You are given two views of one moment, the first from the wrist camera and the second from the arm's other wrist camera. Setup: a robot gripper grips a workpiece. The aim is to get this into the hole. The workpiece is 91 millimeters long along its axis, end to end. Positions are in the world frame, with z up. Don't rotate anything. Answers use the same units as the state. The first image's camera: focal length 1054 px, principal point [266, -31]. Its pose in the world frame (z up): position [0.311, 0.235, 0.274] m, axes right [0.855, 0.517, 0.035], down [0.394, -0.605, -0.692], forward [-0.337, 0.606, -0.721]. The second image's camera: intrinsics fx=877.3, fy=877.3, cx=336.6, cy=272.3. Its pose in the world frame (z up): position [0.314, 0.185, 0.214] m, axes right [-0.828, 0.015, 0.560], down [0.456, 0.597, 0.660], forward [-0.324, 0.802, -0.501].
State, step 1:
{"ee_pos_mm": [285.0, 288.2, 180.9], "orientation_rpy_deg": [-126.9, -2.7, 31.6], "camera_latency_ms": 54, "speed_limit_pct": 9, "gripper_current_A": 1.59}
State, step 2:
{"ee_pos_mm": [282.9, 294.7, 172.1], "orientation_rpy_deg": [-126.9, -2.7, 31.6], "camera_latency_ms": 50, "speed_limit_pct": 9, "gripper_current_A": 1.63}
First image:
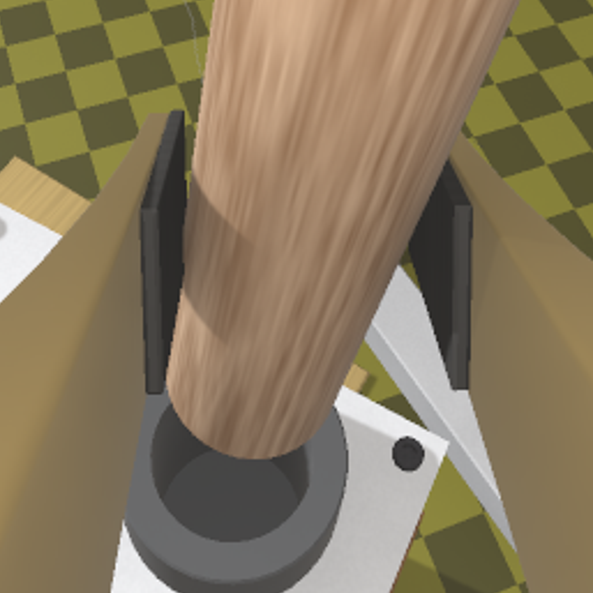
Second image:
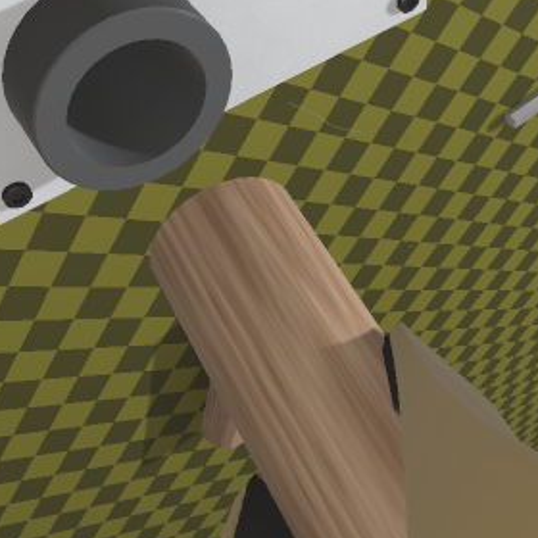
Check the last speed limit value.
9%

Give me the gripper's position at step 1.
[285.0, 288.2, 180.9]

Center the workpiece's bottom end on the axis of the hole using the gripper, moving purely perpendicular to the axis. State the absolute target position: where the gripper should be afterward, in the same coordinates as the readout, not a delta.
[280.9, 293.5, 172.1]

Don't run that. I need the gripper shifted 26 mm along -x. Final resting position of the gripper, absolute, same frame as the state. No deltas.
[256.9, 294.7, 172.1]
